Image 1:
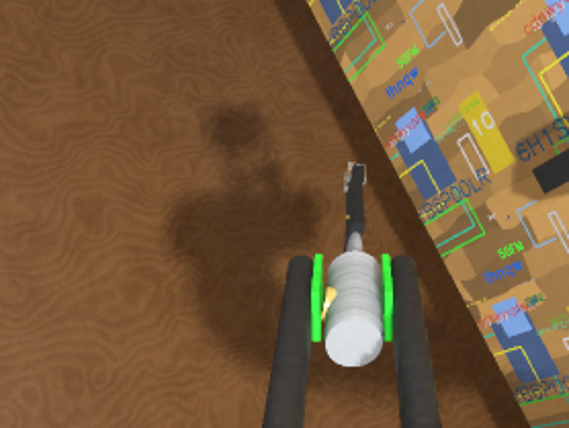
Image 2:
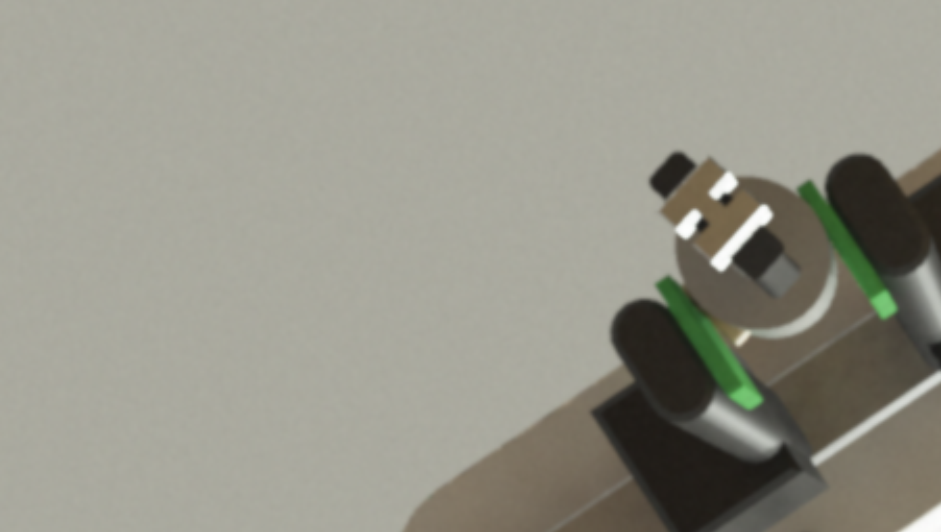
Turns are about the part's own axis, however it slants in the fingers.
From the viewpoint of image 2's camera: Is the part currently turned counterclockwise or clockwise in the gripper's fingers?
Counterclockwise
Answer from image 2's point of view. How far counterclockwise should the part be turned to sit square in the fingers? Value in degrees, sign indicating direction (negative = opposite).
-14
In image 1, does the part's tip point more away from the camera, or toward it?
Away
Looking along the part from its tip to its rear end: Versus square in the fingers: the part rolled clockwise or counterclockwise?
Counterclockwise
